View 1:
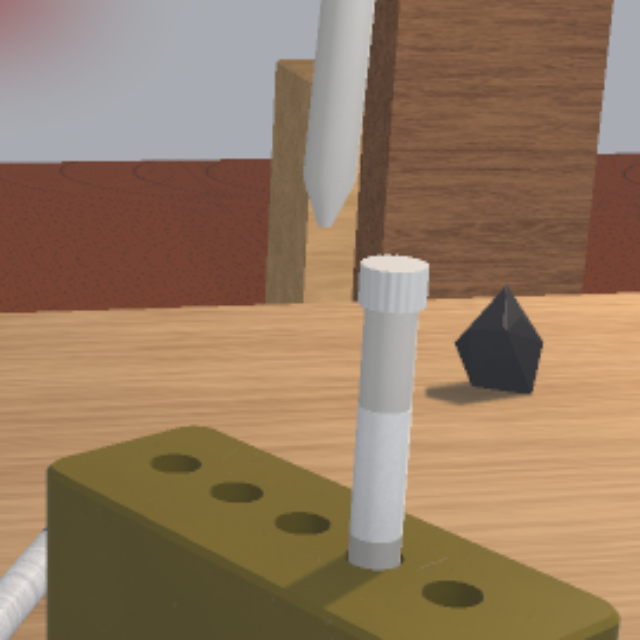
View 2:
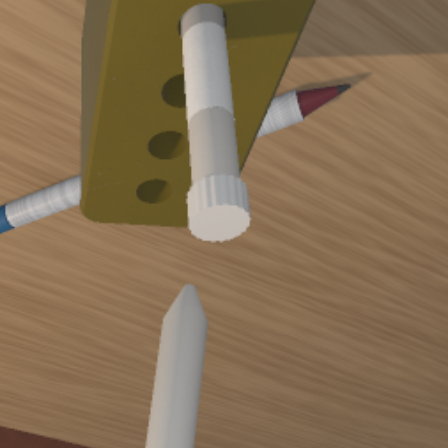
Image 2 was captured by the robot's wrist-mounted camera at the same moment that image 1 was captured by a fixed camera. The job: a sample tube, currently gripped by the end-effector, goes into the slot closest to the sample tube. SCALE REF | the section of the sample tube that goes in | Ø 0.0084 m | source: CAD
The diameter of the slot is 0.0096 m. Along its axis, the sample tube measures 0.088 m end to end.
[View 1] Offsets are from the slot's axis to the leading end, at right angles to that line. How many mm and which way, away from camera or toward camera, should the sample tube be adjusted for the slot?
1 mm toward the camera.
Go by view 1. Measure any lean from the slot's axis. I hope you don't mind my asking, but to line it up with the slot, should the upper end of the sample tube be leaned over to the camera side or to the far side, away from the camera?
Camera side
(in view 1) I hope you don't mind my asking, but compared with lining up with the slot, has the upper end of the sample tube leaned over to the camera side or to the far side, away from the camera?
Far side
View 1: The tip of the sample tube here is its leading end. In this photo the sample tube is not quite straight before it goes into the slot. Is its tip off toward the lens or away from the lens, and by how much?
Toward the lens, 9.1°
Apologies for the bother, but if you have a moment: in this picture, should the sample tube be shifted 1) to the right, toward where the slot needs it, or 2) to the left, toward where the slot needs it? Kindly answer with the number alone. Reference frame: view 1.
2
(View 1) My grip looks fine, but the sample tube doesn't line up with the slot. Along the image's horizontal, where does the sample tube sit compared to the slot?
To the right of it.
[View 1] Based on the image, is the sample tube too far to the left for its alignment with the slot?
No
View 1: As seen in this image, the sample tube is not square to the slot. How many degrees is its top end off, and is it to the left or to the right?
2.8 degrees, to the right
